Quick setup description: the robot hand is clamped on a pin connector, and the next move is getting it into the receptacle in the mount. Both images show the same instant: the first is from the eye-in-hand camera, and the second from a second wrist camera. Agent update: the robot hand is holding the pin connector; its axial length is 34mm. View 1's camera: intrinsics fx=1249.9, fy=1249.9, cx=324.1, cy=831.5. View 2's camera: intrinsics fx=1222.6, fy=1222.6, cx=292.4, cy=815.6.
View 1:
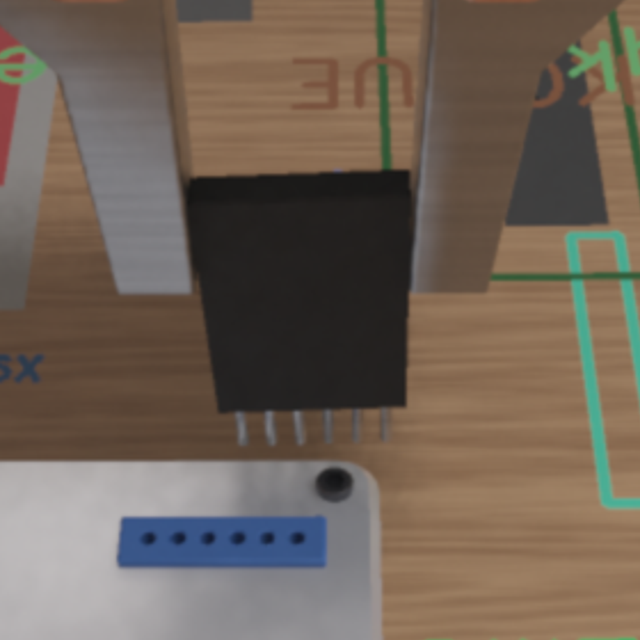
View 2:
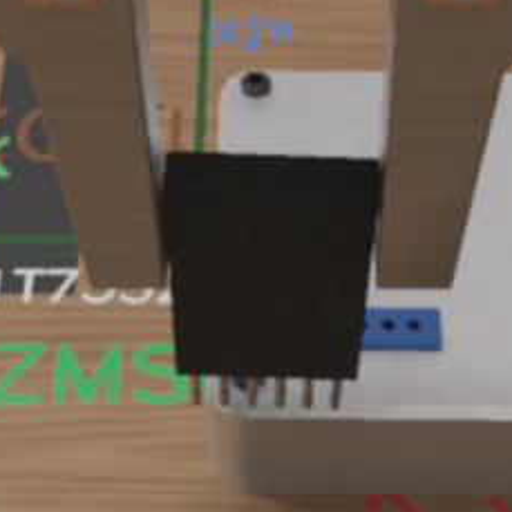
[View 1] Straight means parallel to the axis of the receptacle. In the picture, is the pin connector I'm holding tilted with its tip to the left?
No
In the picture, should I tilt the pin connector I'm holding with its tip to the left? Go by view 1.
Yes
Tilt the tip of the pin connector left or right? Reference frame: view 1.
Left
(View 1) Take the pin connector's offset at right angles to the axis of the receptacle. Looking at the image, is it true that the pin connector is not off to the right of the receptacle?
No
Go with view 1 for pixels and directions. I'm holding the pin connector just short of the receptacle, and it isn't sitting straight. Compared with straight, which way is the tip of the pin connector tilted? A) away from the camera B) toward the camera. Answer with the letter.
B
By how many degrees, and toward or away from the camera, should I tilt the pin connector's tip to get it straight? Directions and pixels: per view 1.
2 degrees, away from the camera.
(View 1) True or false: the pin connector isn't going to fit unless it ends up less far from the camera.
True
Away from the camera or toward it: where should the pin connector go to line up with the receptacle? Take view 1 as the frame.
Toward it
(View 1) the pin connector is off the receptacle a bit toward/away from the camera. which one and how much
away, 14 mm
